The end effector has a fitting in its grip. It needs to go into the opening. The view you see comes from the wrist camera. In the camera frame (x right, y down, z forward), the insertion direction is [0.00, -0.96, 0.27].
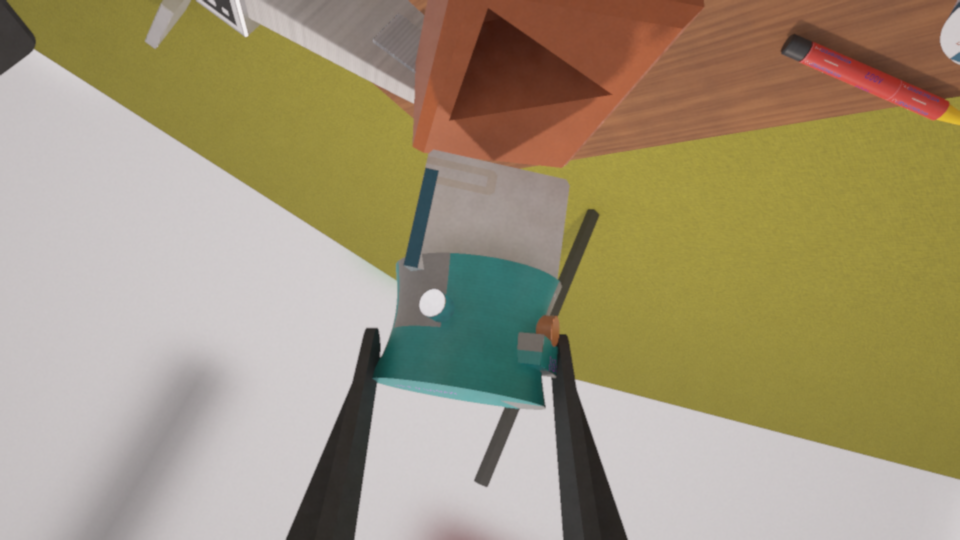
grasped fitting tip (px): (493,181)
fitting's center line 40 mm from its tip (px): (461,361)
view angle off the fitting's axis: 63°
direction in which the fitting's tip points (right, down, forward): [0.17, -0.94, 0.31]
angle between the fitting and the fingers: 26°
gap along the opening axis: 9.3 mm
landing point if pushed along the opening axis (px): (493,143)
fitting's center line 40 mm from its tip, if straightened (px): (494,365)
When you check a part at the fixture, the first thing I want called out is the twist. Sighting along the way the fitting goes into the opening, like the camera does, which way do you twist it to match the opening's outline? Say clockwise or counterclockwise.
clockwise
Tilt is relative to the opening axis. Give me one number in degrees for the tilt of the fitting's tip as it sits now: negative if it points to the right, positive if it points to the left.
-9°
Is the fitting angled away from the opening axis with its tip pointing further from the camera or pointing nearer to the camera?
further
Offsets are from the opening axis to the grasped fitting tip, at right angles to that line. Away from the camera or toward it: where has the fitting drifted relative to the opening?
Away from it
